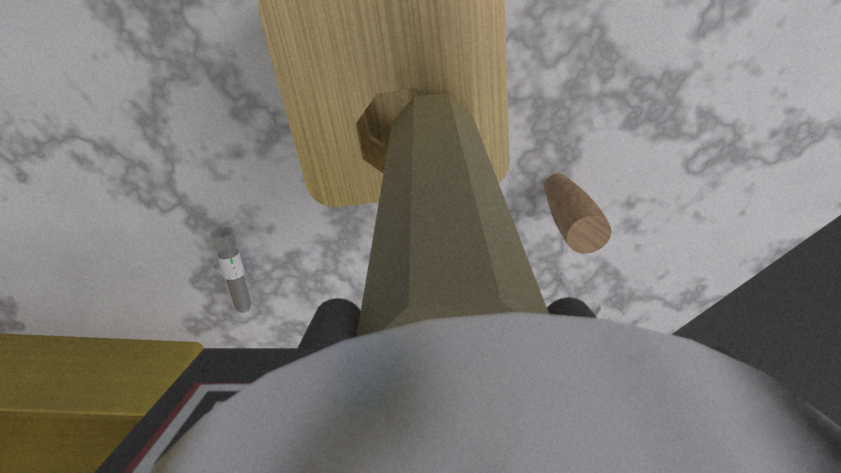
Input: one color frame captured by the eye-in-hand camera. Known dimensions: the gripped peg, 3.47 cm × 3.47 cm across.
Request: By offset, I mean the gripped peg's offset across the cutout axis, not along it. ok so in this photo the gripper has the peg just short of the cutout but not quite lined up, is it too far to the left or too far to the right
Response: too far to the right
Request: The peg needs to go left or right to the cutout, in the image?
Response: Left
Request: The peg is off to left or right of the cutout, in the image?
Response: Right
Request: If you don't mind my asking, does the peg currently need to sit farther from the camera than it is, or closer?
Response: farther
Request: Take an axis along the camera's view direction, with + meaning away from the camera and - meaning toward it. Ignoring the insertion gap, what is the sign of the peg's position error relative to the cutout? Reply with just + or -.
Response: -
